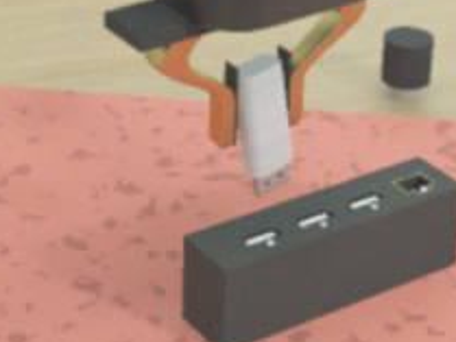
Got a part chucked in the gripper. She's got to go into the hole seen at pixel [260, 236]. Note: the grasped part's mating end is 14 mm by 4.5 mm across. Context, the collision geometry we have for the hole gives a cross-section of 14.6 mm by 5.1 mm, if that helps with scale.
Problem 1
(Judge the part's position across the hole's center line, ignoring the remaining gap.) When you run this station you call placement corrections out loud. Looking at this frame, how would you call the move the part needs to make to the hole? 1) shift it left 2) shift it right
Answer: 1

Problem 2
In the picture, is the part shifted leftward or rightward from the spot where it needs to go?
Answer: It's shifted rightward.

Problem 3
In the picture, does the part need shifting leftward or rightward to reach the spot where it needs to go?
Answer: It needs shifting leftward.

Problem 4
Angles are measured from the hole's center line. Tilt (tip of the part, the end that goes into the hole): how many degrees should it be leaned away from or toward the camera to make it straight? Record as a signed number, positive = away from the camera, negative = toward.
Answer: -4°

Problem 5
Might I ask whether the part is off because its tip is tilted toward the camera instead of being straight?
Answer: No

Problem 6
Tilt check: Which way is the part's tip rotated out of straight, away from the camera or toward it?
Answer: The tip is rotated 4° away from the camera.

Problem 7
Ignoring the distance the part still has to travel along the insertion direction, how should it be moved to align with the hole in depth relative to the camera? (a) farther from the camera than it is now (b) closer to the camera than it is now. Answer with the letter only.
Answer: b

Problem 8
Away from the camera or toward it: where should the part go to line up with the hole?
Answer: Toward it

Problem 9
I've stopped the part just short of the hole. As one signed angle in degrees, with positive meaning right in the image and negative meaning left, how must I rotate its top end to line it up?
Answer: 8°

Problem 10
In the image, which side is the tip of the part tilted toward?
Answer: Right
